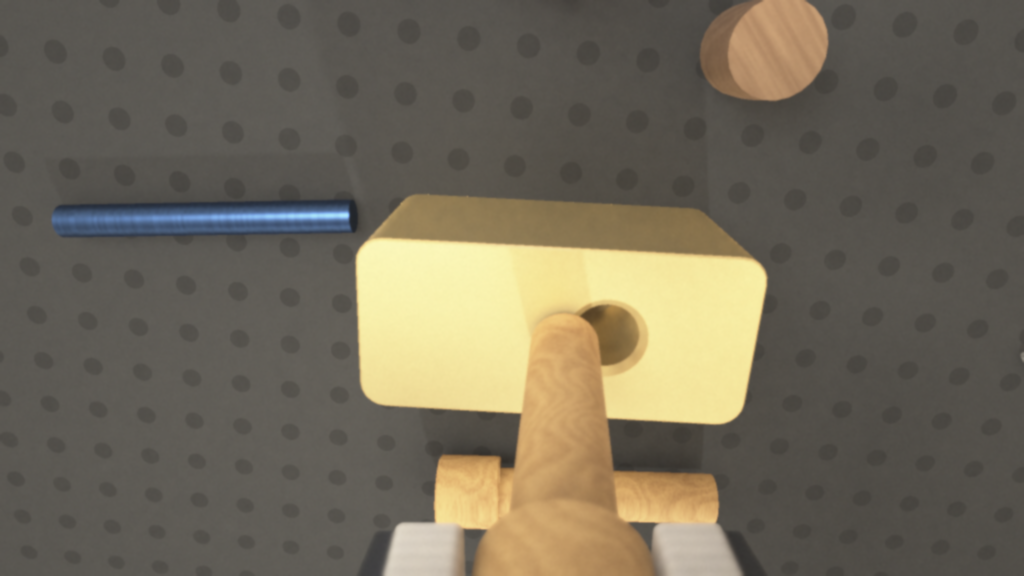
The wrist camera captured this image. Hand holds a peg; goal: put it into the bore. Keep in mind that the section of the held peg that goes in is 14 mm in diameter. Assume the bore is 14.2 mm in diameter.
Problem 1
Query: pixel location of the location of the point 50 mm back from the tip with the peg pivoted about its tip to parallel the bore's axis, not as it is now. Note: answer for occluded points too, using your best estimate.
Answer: (580, 503)

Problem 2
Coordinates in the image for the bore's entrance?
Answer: (606, 338)

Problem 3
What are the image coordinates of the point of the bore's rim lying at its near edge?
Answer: (601, 307)

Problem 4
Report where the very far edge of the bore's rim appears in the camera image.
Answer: (611, 368)

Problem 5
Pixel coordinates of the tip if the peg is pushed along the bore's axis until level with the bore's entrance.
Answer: (563, 340)

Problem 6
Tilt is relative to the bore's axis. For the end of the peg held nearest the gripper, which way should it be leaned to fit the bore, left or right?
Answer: right

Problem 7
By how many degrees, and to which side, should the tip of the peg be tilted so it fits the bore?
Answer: 3° to the left

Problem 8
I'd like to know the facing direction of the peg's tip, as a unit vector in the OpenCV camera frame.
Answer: [0.08, -0.33, 0.94]

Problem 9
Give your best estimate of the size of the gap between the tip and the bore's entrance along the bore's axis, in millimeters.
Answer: 2.5 mm

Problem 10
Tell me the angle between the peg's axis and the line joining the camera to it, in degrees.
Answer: 25°

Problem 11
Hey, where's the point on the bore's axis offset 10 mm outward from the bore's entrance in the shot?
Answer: (611, 359)

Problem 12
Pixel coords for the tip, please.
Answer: (564, 345)
